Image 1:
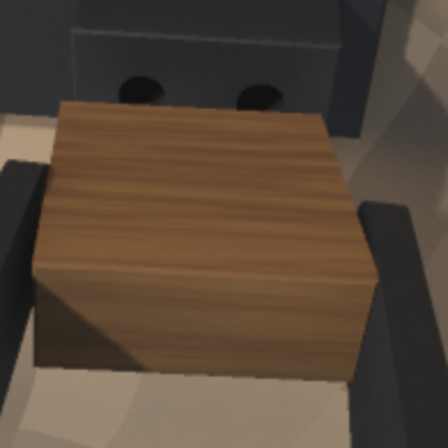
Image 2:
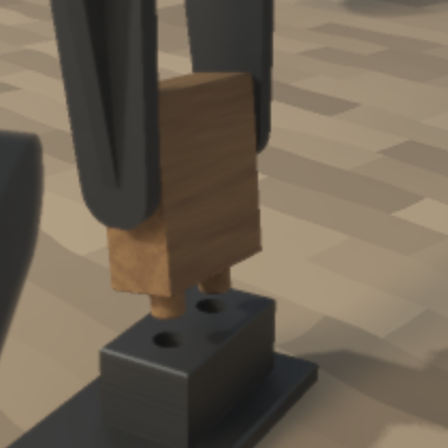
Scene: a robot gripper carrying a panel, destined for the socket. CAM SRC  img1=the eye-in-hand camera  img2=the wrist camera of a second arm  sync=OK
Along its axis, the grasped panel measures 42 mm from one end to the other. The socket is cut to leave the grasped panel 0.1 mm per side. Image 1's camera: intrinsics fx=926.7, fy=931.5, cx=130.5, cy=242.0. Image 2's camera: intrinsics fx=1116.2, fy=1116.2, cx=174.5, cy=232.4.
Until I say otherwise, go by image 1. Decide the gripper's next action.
Swing the panel's tail end 5° left and 9° away from the camera, pivoting on its tip. Turn it 2° counterclockwise, as seen from its tail end. Move the panel 1.6 mm right and 1.4 mm toward the camera. Then guide it straight in.
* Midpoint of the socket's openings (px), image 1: [200, 100]
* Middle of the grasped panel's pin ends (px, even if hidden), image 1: [185, 130]
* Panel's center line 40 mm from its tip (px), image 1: [199, 311]
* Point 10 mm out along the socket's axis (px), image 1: [196, 142]
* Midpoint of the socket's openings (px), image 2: [191, 322]
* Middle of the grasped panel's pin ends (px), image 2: [192, 302]
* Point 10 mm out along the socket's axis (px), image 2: [191, 276]
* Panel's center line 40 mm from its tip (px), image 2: [177, 96]
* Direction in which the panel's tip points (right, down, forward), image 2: [0.07, 0.97, 0.24]
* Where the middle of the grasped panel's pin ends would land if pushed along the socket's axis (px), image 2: [192, 327]
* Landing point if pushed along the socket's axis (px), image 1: [188, 107]
